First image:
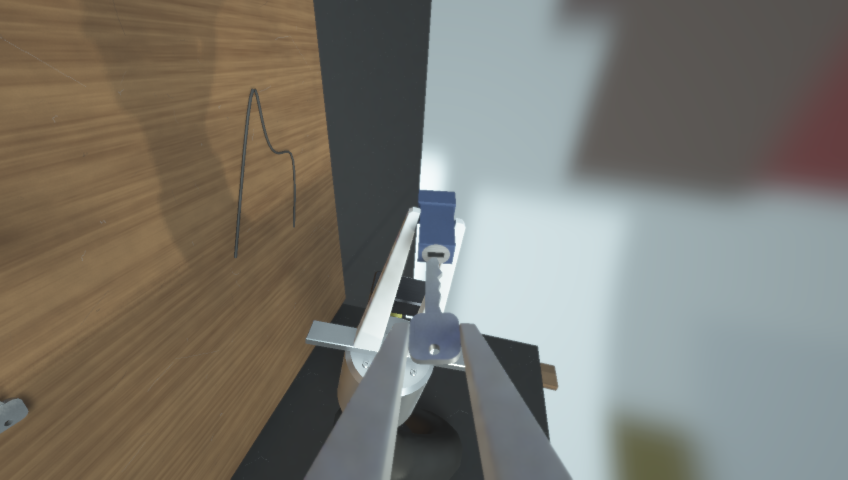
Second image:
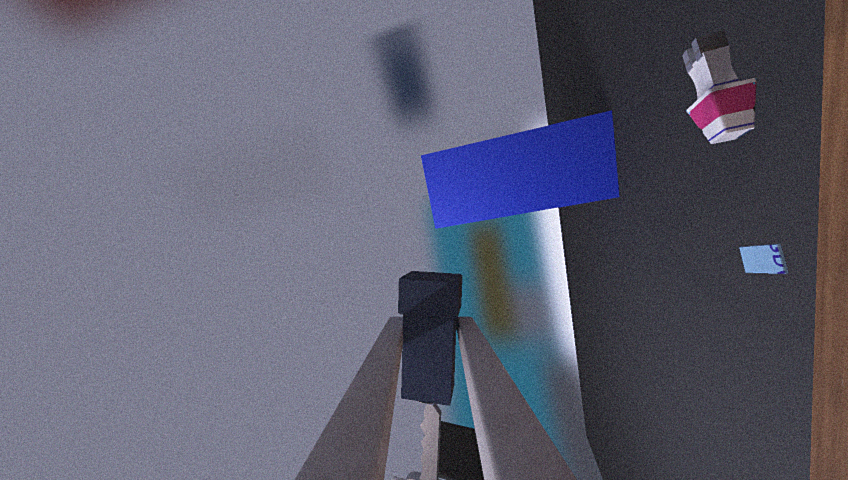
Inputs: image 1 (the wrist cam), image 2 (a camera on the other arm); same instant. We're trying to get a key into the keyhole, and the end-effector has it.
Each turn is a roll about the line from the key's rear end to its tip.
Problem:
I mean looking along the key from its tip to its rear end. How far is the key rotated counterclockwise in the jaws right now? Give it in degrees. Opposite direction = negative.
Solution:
-3

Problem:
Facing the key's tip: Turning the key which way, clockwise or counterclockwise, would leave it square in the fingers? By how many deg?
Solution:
Counterclockwise, 3 degrees
